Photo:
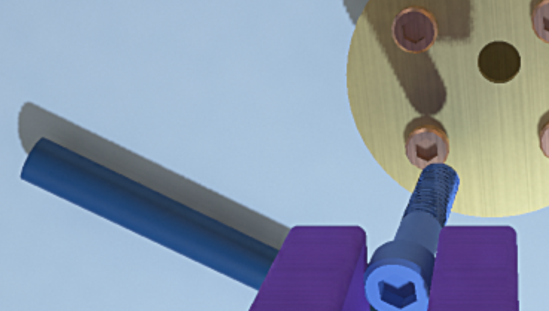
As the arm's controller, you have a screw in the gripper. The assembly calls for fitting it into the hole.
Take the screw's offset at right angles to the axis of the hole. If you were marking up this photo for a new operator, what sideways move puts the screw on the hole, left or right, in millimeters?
Right, 5.2 mm

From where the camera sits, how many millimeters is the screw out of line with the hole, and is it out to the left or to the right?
5.2 mm, to the left

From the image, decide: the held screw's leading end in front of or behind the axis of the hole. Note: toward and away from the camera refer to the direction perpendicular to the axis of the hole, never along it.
behind

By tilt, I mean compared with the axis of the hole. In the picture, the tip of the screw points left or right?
right

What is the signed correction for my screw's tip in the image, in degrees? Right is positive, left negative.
-4°

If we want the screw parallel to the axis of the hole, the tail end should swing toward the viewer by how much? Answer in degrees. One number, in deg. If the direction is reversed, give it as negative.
11
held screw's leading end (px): [440, 179]
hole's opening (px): [499, 62]
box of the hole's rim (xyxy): [477, 40, 521, 83]
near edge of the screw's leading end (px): [442, 162]
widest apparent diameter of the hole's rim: 44 px
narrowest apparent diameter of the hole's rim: 42 px
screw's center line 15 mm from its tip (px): [418, 235]
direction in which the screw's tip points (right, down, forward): [0.14, -0.54, 0.83]
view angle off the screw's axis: 32°
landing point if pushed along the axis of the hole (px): [445, 156]
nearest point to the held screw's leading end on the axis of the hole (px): [496, 80]
